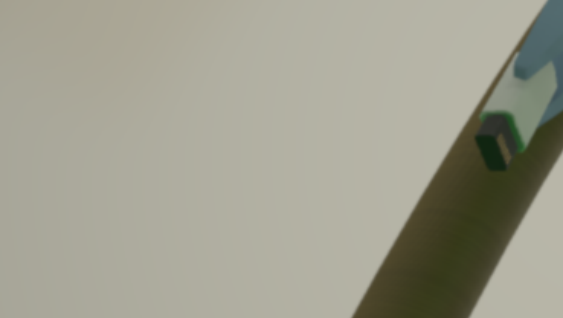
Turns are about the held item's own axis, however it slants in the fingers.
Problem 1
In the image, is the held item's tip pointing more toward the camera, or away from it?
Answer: Toward
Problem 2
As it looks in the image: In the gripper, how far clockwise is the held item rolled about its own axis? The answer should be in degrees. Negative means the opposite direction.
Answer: -18
